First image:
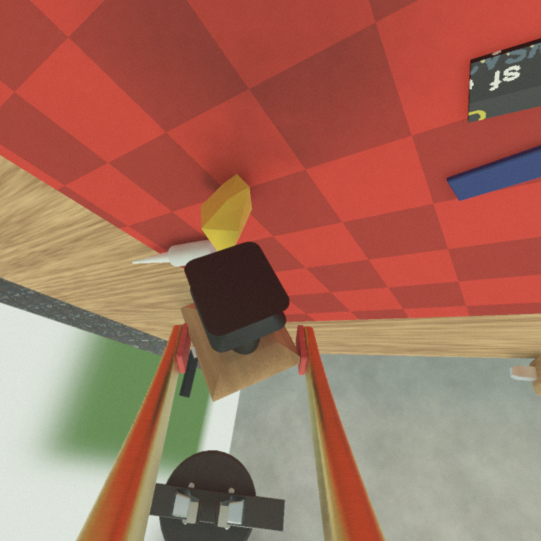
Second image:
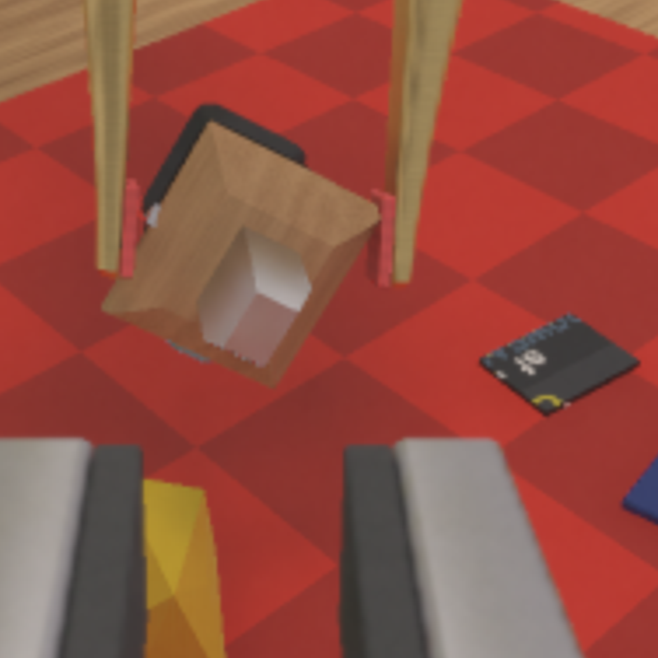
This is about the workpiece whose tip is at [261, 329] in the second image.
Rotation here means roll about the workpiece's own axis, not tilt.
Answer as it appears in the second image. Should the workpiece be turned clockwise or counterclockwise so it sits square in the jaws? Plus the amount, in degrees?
Counterclockwise, 25°
